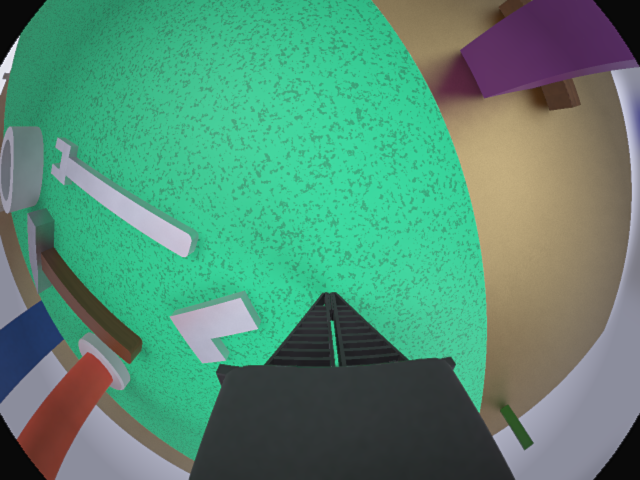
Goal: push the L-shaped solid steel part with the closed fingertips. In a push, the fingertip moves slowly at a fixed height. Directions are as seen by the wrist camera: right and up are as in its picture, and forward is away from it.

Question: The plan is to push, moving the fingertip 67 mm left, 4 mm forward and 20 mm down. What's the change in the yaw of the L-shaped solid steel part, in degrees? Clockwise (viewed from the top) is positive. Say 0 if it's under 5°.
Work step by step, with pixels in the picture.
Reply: The push goes from (329, 297) to (236, 320).
In the picture, it goes mostly left.
The center of mass is at (211, 327).
The push's line passes through the center of mass.
Pushing left, through the center of mass, slides it with almost no turn.
Answer: 0

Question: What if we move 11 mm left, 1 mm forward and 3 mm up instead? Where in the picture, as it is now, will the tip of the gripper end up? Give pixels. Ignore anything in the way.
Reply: (313, 292)
